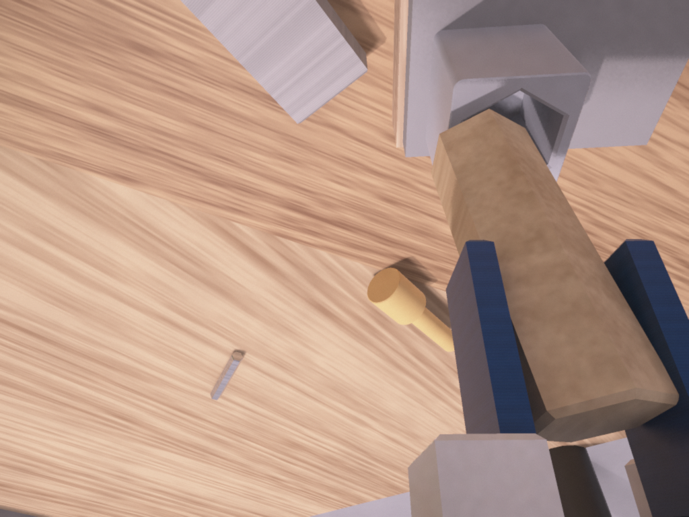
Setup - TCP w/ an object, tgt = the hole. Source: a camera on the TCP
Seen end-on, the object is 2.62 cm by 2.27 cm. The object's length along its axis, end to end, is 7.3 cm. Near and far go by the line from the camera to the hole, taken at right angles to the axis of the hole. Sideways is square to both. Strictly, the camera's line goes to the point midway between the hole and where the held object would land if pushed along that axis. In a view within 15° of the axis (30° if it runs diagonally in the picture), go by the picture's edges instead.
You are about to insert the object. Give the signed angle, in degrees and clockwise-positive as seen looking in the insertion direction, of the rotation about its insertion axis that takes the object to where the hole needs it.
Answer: -3°

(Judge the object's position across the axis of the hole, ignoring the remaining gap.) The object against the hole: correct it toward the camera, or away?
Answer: away

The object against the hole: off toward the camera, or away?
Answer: toward the camera

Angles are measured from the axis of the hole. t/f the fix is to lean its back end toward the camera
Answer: true

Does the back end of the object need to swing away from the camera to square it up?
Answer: No

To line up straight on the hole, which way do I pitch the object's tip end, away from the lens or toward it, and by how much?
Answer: Away from the lens, 9°

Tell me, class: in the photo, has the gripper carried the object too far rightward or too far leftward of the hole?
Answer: It has carried it too far leftward.

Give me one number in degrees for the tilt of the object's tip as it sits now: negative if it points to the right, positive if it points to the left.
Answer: +2°
